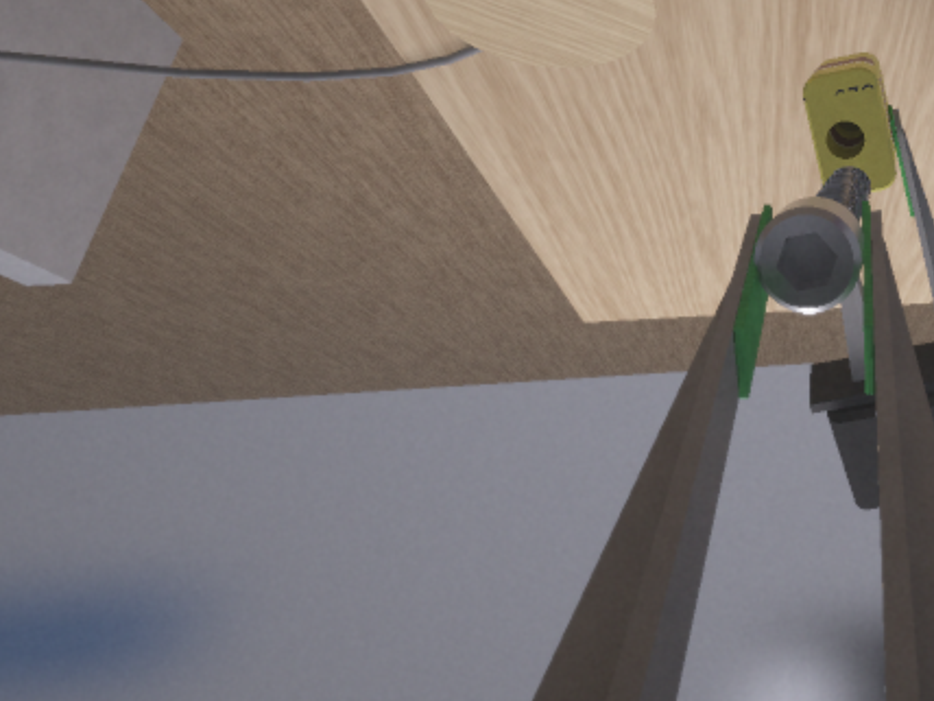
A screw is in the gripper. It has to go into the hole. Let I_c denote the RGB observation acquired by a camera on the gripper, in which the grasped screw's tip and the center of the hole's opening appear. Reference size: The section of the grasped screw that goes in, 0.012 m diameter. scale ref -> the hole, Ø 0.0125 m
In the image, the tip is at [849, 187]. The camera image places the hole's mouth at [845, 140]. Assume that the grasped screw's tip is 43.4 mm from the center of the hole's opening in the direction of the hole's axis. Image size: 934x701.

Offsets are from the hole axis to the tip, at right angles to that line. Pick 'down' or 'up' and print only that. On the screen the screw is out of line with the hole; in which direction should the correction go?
up
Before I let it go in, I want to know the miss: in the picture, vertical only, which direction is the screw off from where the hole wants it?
Down
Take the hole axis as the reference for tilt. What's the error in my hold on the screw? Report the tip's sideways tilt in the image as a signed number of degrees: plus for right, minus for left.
2°
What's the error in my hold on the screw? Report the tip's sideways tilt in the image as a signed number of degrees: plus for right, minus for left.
2°
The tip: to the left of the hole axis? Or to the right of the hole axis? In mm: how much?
3.5 mm right
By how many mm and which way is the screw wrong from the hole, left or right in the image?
3.5 mm right
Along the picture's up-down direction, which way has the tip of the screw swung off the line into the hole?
Downward
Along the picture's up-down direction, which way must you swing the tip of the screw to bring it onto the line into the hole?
Upward
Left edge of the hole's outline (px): [826, 140]
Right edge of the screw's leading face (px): [871, 187]
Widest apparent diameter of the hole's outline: 39 px
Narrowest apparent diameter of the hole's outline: 38 px
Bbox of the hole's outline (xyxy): [826, 121, 864, 159]
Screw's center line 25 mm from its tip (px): [839, 204]
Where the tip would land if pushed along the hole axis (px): [856, 152]
